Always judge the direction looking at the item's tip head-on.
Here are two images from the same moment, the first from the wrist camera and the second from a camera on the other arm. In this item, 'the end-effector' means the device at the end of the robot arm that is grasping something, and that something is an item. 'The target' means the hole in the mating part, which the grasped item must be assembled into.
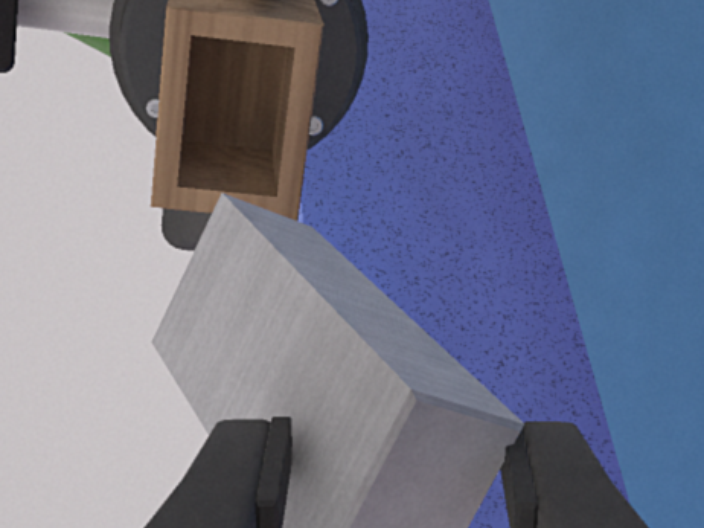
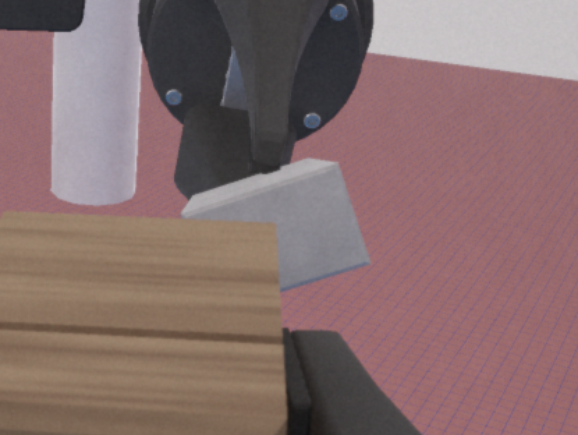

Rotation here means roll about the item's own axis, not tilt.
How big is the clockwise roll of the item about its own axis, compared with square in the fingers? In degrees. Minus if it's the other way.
-30
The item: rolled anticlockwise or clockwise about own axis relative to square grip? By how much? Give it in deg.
anticlockwise, 30°
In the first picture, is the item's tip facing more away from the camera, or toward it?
away
